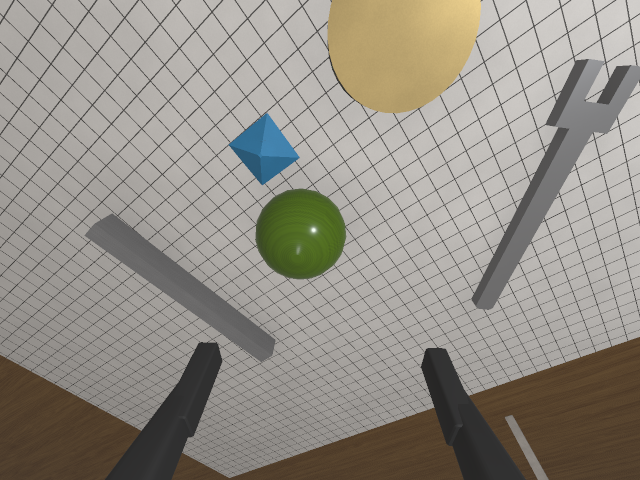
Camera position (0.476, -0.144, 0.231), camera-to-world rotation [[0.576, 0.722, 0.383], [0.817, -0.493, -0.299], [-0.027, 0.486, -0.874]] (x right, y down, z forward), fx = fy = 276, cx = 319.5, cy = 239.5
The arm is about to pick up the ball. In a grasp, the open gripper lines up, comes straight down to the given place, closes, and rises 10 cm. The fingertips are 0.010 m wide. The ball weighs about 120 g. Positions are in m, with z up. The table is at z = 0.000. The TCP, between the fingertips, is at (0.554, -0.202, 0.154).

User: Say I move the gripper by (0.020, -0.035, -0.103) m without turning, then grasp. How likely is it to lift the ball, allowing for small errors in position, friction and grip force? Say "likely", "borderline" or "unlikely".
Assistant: unlikely
